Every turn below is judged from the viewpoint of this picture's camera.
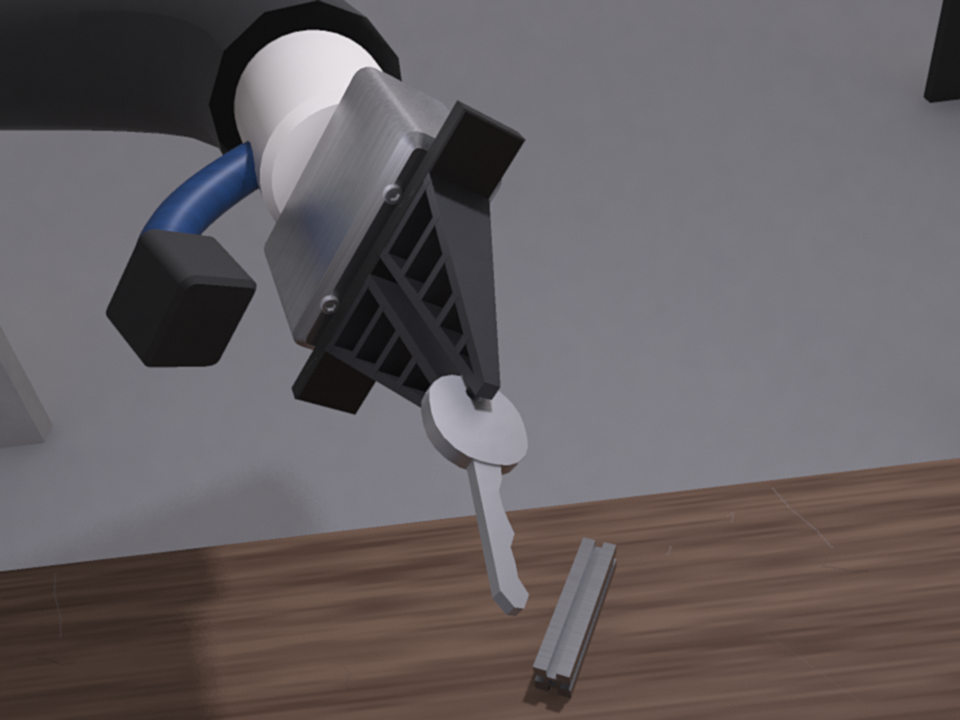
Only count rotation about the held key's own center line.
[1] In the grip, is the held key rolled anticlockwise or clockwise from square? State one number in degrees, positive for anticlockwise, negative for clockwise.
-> 5

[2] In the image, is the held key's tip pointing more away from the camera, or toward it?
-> toward
